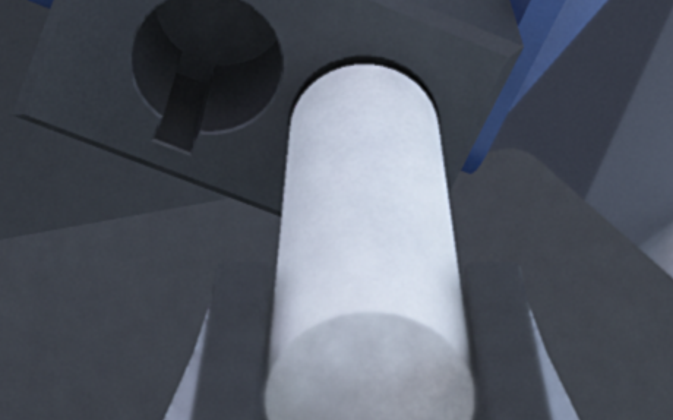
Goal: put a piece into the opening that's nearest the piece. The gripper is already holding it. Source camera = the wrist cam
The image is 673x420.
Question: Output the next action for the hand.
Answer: It's lined up and straight, so push it straight in.

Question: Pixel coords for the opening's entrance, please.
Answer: (363,125)

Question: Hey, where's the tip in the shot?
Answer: (364,133)

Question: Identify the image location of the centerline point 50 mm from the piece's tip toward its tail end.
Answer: (367,308)

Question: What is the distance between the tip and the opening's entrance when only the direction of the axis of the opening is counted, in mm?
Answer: 2.8 mm

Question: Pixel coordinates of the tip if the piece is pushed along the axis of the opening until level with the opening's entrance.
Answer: (364,125)

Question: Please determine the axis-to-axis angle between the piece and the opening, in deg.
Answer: 0 degrees
